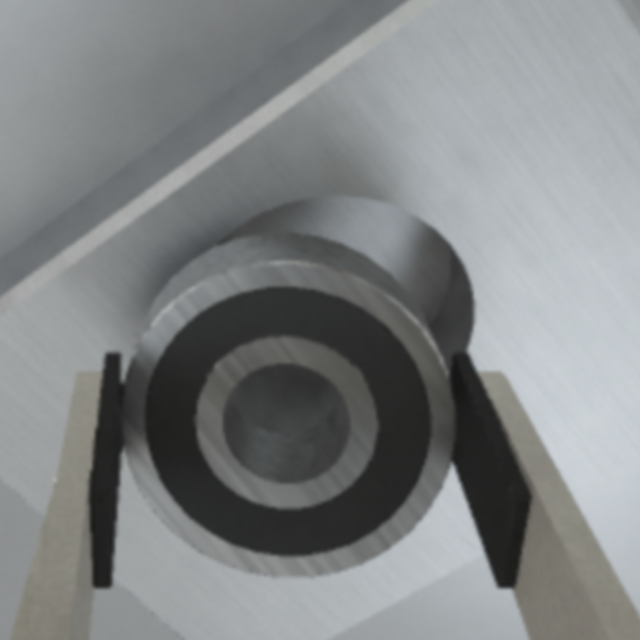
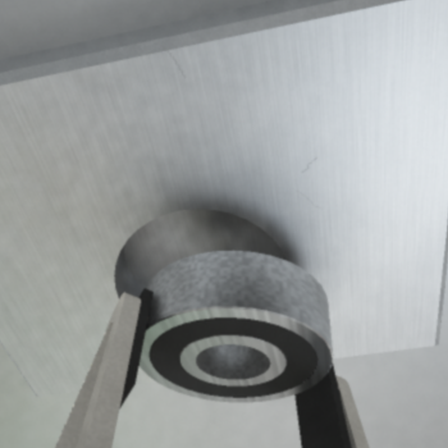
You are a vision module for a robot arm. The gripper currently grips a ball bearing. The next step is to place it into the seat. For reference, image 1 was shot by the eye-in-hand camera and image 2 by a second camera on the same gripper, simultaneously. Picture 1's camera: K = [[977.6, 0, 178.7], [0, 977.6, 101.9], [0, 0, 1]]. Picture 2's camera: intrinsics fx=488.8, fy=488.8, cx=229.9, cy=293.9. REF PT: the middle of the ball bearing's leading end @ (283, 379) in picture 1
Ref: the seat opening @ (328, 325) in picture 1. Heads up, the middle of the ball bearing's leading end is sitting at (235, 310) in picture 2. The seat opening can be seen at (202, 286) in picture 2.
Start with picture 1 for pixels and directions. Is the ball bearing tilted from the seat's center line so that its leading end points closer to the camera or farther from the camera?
farther
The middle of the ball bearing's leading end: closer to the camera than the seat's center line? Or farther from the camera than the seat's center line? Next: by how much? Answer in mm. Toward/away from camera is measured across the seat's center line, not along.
farther, 1.8 mm
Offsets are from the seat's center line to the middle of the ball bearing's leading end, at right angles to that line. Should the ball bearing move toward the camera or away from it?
toward
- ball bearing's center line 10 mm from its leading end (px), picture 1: (285, 409)
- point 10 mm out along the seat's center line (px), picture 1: (337, 365)
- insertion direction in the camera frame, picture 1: [0.00, -0.38, 0.92]
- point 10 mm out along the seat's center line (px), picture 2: (201, 311)
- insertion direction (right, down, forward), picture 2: [0.00, -0.63, 0.78]
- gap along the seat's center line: 8.9 mm
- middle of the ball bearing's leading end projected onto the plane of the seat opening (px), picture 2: (235, 288)
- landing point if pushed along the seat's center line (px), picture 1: (278, 343)
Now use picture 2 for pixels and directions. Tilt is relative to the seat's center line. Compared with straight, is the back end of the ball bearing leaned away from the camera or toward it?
Away from the camera
